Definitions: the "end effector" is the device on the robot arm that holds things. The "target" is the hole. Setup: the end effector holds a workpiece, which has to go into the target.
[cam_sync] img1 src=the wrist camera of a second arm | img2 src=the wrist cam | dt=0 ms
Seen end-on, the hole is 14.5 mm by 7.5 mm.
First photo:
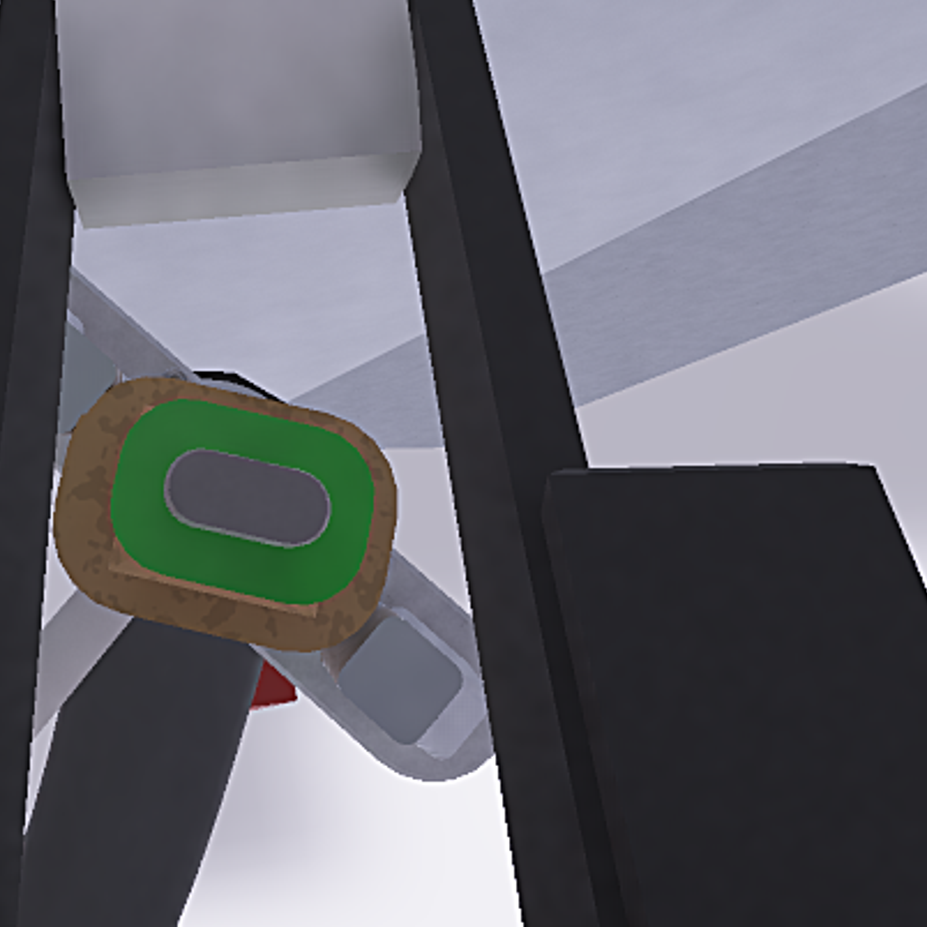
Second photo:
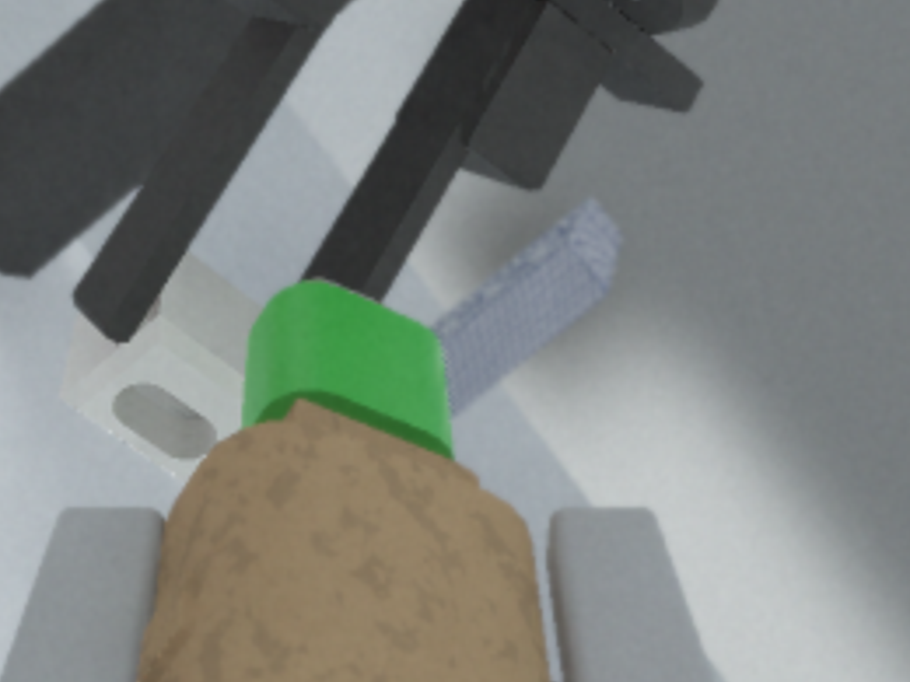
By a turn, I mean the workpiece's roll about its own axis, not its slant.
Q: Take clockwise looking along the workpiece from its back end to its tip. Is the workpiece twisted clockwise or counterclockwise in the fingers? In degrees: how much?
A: Clockwise, 29 degrees
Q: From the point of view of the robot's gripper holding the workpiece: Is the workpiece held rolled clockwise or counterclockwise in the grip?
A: Clockwise
